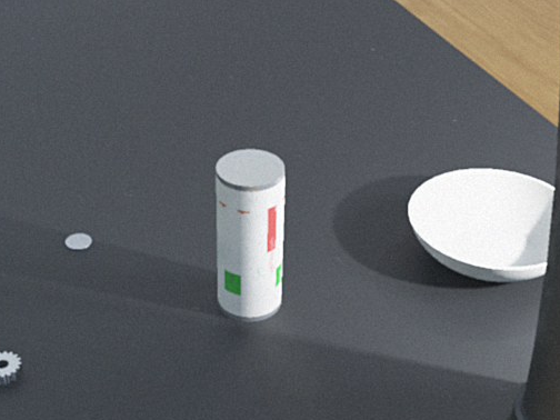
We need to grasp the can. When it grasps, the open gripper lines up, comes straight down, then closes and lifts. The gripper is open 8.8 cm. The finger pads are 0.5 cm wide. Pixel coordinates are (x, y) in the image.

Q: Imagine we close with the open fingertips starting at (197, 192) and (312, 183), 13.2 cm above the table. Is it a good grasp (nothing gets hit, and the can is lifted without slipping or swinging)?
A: No
